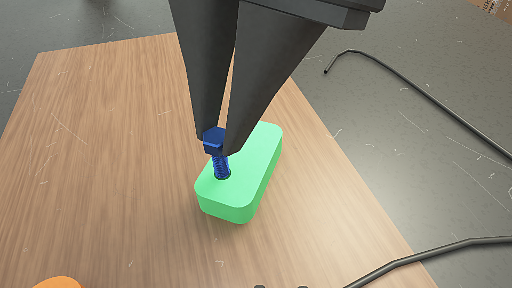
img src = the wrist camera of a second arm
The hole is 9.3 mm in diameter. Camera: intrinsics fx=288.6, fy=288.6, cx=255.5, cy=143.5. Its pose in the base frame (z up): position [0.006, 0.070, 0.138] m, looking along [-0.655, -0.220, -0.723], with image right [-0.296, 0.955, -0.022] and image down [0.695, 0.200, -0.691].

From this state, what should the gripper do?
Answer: It's lined up and straight, so push it straight in.
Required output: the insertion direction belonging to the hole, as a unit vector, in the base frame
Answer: [0.00, 0.00, -1.00]
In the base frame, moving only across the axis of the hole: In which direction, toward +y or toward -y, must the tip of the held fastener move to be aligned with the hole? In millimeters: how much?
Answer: 0 mm
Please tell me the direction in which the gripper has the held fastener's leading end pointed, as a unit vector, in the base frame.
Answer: [0.00, 0.00, -1.00]
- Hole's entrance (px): (222, 173)
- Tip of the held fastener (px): (222, 172)
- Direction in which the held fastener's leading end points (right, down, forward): [0.02, 0.69, 0.72]
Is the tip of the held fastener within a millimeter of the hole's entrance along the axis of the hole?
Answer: Yes
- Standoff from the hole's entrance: 0 mm
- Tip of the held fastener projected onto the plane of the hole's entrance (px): (222, 173)
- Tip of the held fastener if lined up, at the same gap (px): (222, 172)
